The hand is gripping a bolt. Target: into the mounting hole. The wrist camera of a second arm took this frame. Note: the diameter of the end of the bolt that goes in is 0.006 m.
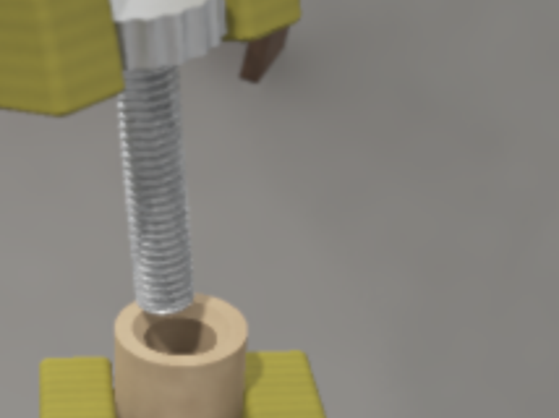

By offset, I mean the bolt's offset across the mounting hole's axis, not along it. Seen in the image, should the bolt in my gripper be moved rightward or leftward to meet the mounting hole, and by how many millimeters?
Rightward, 2 mm
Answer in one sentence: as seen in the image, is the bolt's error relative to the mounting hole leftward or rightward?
Its error is leftward.
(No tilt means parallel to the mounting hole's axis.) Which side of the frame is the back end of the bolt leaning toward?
Left
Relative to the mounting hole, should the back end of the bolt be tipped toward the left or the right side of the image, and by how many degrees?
Toward the right side, 5 degrees
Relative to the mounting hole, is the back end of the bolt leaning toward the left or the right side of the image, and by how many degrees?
Toward the left side, 5 degrees
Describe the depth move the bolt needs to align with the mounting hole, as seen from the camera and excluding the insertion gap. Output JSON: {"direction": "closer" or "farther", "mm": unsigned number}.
{"direction": "closer", "mm": 2}
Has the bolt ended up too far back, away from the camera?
Yes
